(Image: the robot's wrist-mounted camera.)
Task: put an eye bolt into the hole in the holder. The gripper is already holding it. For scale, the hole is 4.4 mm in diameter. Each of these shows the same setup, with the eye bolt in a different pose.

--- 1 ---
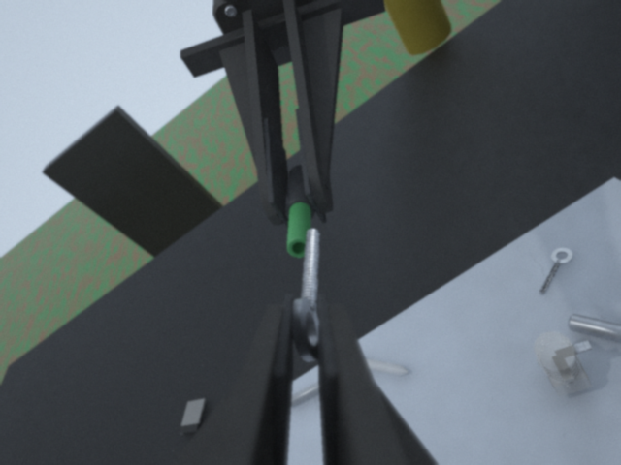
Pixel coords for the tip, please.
(313, 233)
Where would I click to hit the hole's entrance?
(299, 248)
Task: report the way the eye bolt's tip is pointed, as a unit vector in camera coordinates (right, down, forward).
[0.05, -0.62, 0.78]

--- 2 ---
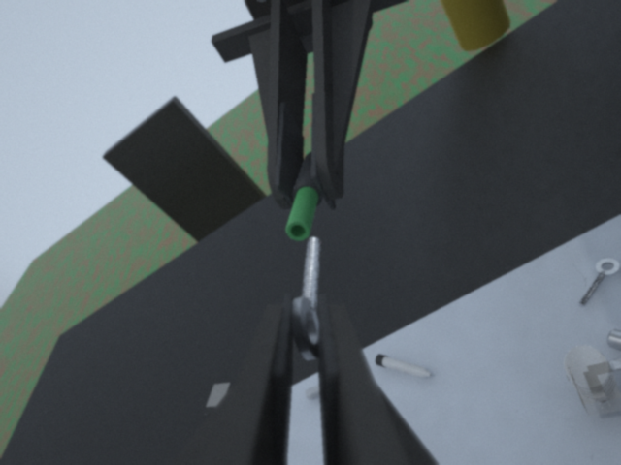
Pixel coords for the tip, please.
(314, 242)
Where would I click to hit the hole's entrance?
(297, 231)
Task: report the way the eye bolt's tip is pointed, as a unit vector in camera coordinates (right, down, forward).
[0.06, -0.54, 0.84]

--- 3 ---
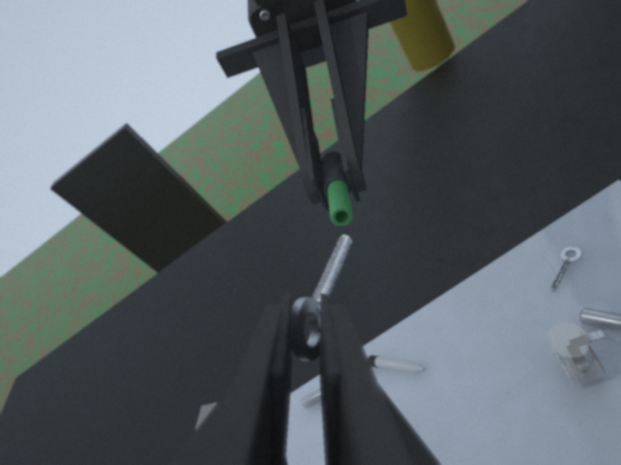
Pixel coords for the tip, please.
(346, 240)
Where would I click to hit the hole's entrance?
(341, 217)
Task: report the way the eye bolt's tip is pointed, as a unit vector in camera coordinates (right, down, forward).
[0.31, -0.56, 0.77]

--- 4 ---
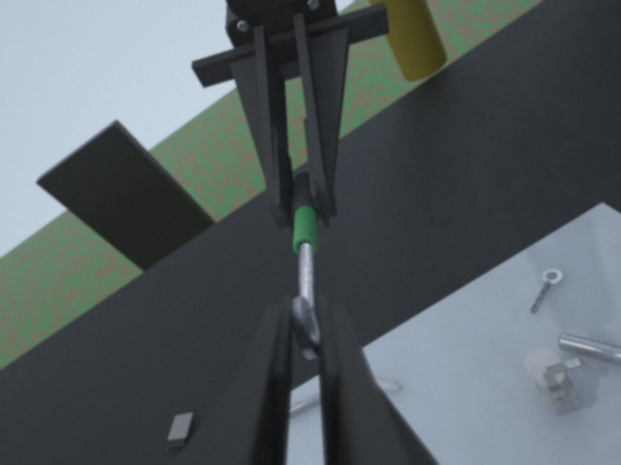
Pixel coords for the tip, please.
(306, 248)
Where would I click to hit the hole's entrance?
(305, 247)
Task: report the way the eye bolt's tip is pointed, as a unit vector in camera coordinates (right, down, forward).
[-0.01, -0.48, 0.88]

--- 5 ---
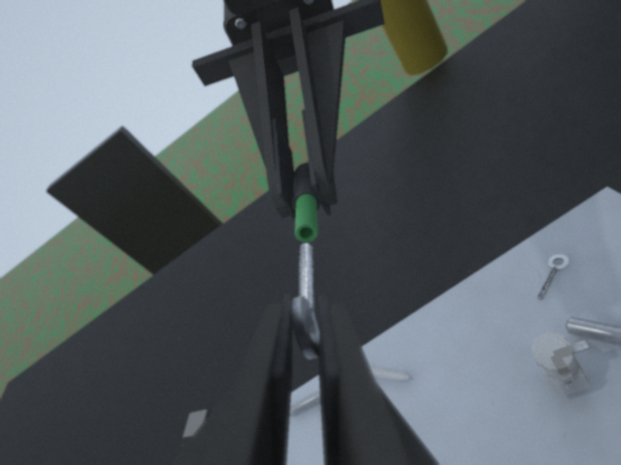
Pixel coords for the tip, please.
(306, 248)
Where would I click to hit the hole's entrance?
(306, 233)
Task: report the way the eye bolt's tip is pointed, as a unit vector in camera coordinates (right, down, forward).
[-0.01, -0.48, 0.88]

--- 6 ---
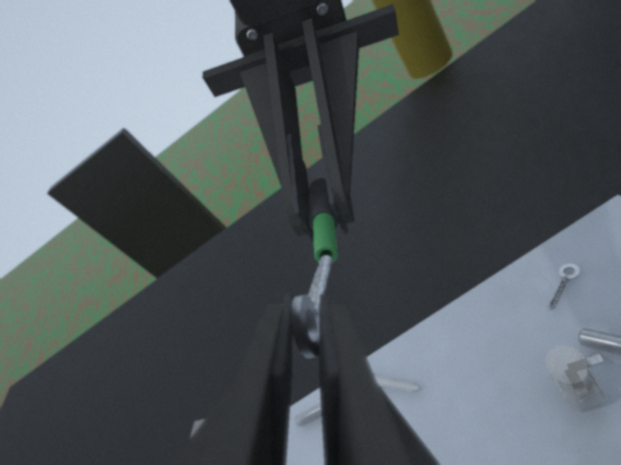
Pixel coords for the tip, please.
(326, 261)
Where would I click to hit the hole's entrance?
(326, 255)
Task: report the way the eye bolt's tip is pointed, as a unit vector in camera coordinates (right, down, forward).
[0.16, -0.36, 0.92]
